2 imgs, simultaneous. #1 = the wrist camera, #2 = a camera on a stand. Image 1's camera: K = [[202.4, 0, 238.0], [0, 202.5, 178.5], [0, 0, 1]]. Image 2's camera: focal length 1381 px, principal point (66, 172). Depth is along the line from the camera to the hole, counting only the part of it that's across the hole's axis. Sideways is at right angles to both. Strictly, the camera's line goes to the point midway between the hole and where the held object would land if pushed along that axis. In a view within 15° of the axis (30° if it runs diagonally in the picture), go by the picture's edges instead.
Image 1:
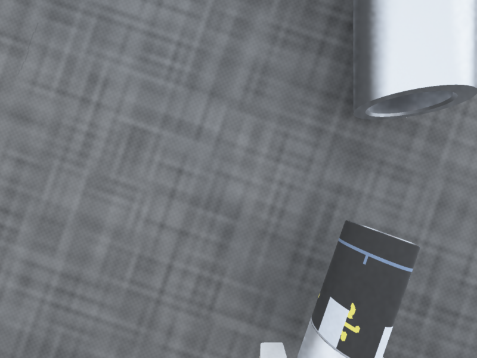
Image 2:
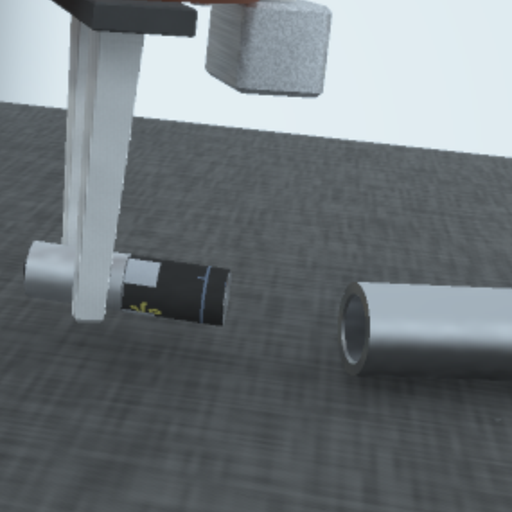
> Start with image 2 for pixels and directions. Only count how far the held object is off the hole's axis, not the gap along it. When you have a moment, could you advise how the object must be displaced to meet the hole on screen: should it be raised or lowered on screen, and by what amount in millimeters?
Lowered, 6.2 mm
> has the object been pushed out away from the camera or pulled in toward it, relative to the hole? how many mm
pushed out away from the camera, 7.6 mm
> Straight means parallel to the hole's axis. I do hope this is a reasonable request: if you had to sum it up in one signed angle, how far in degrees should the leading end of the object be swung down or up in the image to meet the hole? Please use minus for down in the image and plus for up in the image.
+6°
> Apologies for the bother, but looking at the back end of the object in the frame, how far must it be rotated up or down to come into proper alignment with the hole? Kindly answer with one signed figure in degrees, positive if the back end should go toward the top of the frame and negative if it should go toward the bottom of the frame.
-6°
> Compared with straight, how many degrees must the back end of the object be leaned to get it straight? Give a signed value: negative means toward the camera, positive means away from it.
-19°
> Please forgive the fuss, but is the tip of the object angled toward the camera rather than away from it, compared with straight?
Yes
